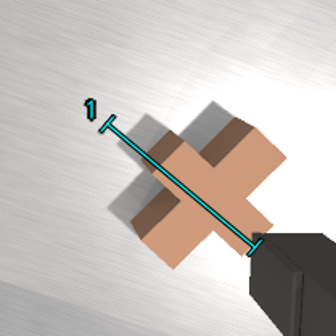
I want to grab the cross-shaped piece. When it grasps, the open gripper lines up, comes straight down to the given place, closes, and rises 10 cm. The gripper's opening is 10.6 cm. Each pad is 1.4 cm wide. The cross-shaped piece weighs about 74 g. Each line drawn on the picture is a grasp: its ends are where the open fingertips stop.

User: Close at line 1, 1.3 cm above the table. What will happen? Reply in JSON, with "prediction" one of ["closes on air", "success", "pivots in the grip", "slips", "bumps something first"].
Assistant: {"prediction": "success"}
